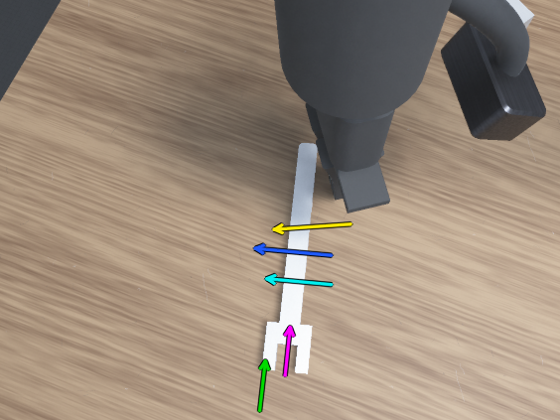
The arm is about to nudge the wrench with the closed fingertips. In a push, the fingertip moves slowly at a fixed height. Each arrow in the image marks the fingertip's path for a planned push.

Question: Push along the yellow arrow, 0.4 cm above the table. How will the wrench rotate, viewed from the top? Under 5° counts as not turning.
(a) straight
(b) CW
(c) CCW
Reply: c
